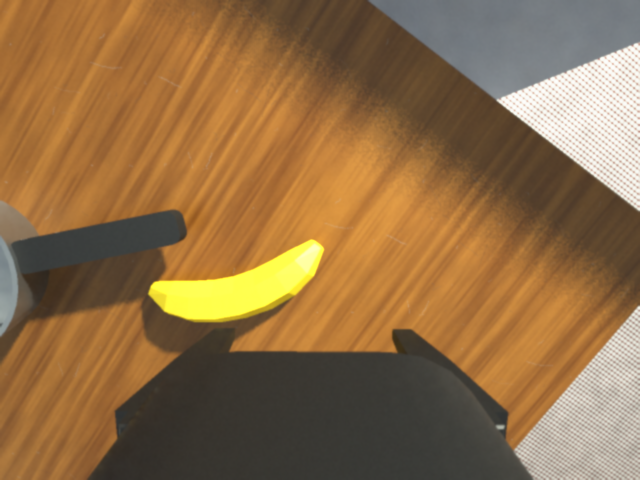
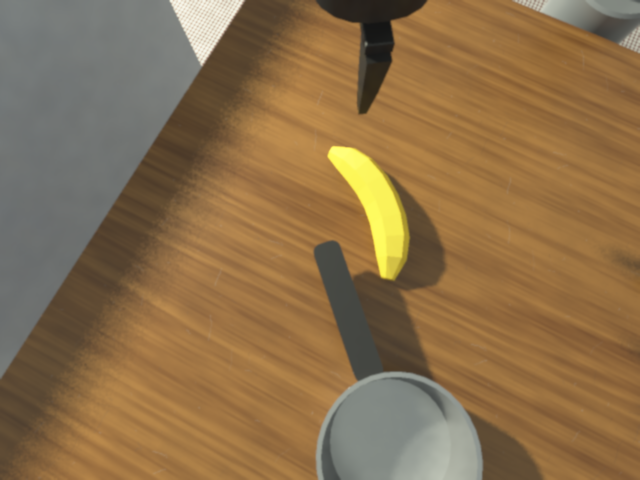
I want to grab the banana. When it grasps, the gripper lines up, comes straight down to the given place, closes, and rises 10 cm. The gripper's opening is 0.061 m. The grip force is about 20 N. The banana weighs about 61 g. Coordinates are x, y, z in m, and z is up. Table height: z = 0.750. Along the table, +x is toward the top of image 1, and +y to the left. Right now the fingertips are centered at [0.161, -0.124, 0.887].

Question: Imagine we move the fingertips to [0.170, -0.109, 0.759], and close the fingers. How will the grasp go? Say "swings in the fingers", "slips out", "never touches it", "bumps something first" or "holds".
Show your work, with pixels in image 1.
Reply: Open fingertips: [250, 247] and [336, 247]
Their height above the table: 0.009 m
Way in: clear.
The fingers overlap it by 0.007 m from their tips.
They meet a corner or a slope.
That's too steep for friction to hold.
Answer: slips out
